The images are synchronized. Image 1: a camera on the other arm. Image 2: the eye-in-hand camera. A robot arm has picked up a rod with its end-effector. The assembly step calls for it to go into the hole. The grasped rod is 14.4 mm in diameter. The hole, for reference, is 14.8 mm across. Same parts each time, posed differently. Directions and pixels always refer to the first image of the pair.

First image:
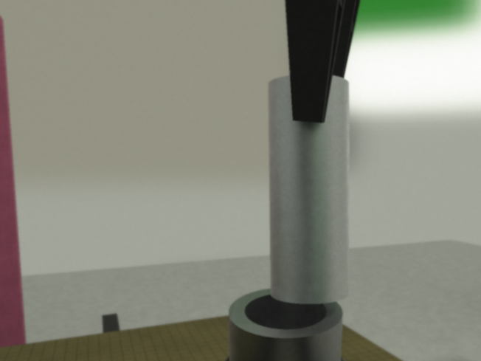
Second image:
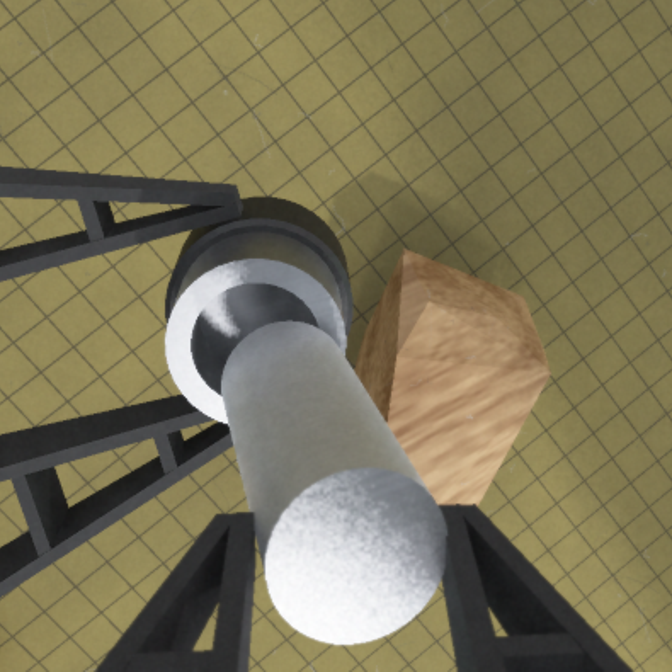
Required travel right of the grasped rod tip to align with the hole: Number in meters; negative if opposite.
-0.0043
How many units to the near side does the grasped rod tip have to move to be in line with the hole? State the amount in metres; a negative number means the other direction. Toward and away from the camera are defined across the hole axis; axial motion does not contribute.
0.0025
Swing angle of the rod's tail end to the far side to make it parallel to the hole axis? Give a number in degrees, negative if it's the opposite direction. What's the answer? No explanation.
-10
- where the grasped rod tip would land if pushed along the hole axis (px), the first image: (309, 304)

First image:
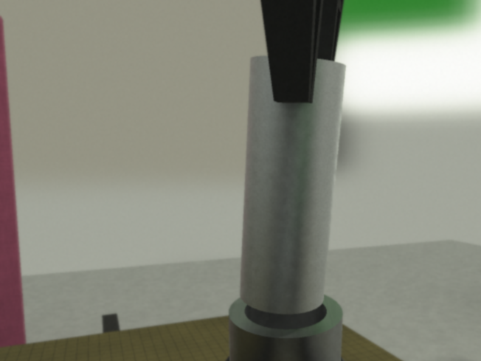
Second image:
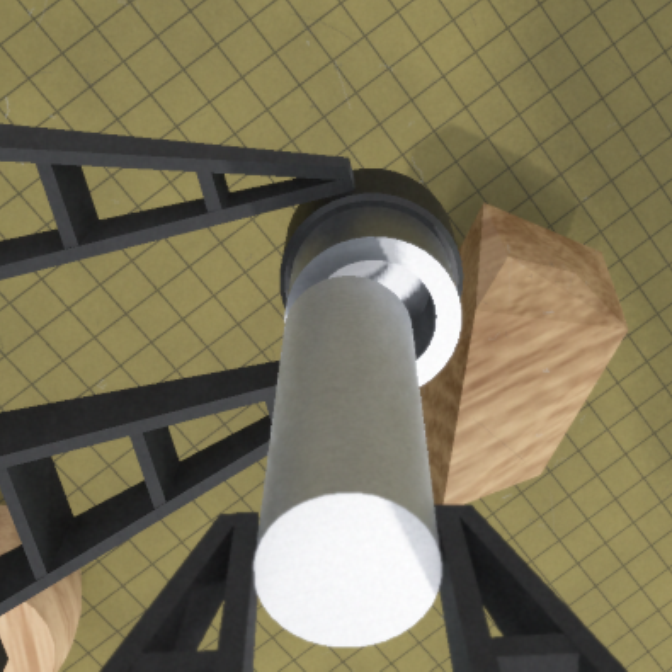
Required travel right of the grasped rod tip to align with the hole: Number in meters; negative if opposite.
0.0007
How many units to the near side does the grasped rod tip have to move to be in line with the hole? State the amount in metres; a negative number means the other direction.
-0.0028
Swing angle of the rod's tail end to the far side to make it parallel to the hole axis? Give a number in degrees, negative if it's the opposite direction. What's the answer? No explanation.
1
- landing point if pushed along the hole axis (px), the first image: (281, 316)

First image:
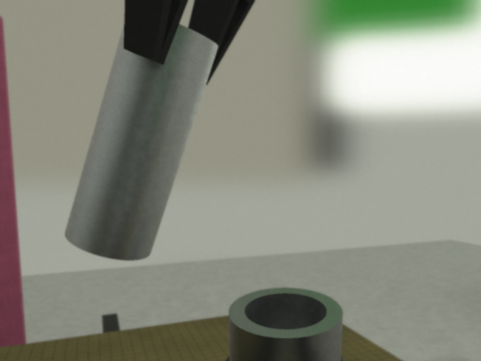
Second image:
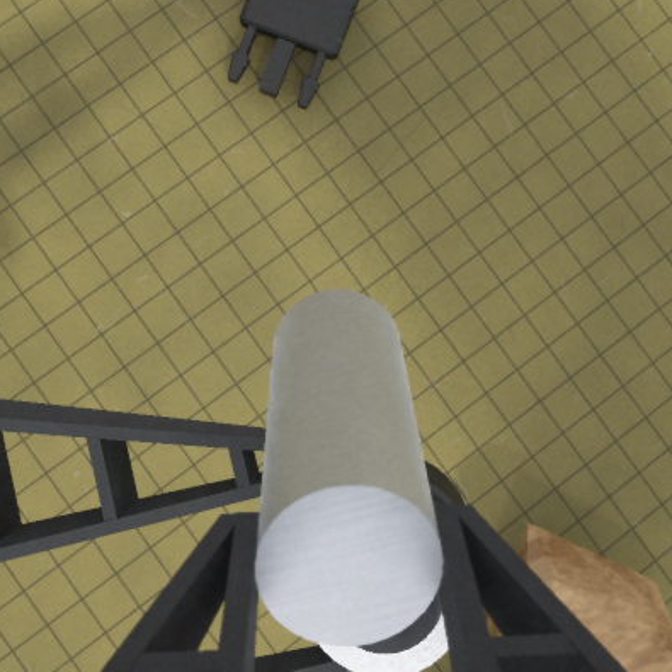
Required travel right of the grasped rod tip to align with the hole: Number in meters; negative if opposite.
0.0301
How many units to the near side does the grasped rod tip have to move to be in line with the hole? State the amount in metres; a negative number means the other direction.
0.0081
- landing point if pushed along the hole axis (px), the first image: (115, 304)
